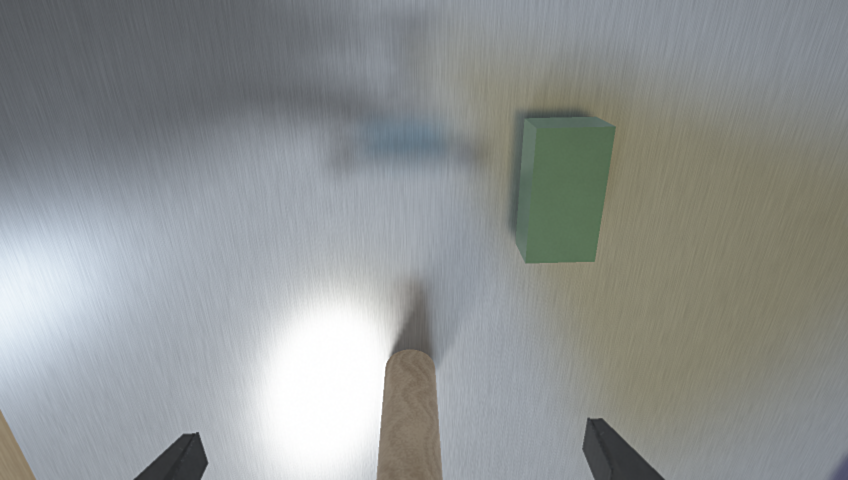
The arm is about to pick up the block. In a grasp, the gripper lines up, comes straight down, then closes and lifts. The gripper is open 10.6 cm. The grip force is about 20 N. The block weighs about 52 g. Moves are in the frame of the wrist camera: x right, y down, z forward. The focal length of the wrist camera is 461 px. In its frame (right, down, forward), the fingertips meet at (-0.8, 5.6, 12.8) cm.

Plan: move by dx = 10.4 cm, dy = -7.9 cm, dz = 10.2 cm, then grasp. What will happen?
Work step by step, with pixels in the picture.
Open fingertips: (510, 197) and (721, 190)
Their height above the table: 1.1 cm
Way in: clear.
The fingers overlap it by 1.3 cm from their tips.
Width at the pads: 3.5 cm
Once gripped, the pads press on it head-on.
Weight: about 52 g
Center of mass: (560, 191), 0.3 cm horizontally from the middle of where it's gripped
The pads can hold that.
Answer: It's held firmly, and lifts cleanly.

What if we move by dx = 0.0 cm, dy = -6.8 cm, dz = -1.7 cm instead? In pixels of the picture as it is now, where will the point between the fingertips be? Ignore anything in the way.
(390, 190)

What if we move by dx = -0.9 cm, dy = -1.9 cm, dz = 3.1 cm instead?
(375, 347)
